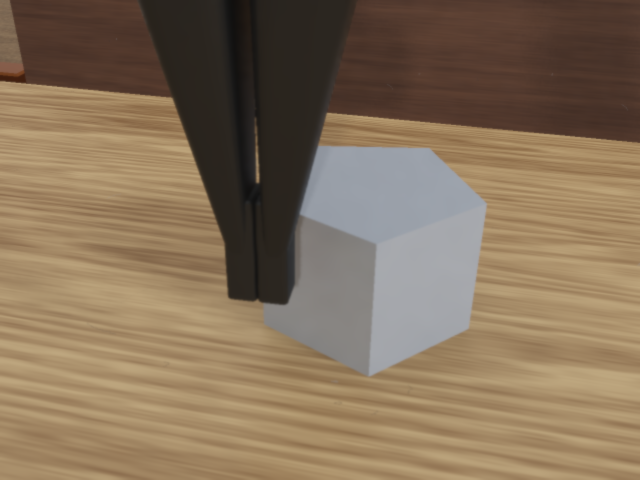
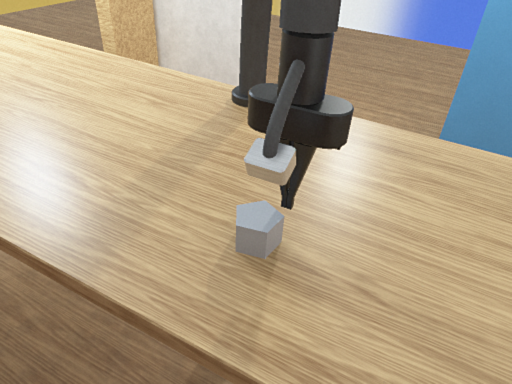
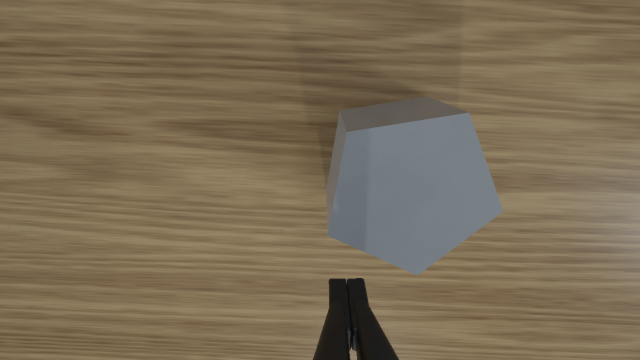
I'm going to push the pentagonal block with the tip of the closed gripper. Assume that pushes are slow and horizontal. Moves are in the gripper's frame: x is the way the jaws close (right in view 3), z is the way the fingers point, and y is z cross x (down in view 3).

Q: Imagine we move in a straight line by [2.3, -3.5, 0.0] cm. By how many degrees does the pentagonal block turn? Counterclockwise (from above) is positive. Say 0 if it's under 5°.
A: 22

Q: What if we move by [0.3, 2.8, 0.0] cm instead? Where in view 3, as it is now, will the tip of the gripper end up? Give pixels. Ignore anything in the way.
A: [351, 337]

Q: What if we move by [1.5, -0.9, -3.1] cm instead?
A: [399, 327]

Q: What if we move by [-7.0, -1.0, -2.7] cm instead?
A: [147, 320]
